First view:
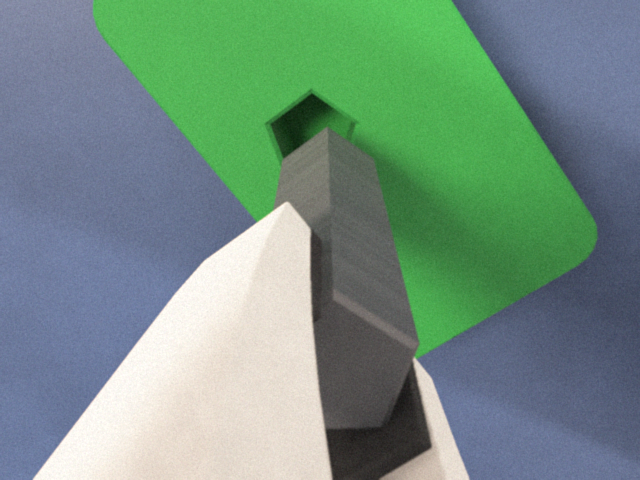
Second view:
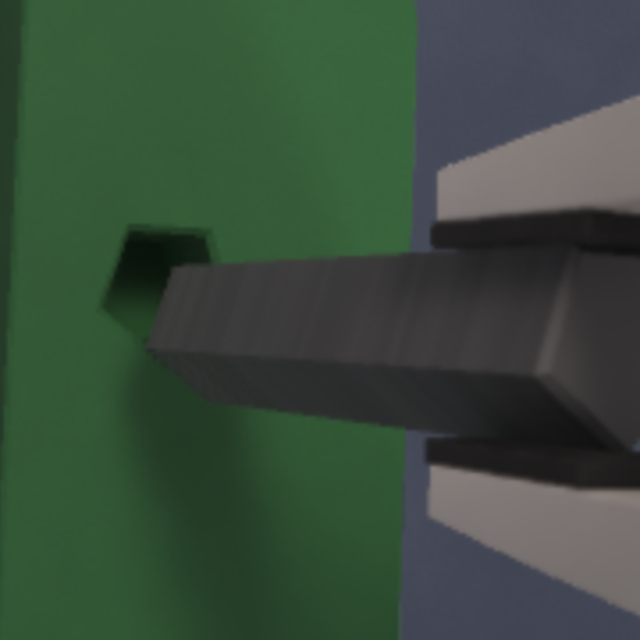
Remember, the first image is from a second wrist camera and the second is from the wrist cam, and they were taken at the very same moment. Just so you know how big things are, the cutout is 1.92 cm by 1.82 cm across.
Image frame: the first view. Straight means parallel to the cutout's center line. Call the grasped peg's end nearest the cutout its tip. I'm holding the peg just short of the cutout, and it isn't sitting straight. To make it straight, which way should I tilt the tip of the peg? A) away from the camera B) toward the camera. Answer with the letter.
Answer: B
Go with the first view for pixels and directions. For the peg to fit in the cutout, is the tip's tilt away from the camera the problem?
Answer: Yes
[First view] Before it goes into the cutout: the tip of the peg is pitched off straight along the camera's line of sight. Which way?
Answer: Away from the lens
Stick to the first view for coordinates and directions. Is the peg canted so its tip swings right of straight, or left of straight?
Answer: Left
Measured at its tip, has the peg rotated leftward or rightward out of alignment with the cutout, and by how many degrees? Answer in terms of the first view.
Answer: Leftward, 3°
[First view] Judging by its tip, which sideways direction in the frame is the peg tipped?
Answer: Left
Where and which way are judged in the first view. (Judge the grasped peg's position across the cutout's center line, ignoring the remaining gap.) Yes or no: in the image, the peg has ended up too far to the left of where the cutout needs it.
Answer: No
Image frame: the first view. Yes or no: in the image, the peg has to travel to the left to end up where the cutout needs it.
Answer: Yes
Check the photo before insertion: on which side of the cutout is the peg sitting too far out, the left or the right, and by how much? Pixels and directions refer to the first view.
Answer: The right, 4.5 mm
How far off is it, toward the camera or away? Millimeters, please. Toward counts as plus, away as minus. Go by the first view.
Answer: -2.9 mm
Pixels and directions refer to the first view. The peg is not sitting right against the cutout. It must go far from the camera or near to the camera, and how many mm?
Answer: Near to the camera, by 2.9 mm.
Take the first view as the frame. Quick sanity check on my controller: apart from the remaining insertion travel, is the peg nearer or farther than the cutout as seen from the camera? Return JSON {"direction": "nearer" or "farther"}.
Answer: {"direction": "farther"}
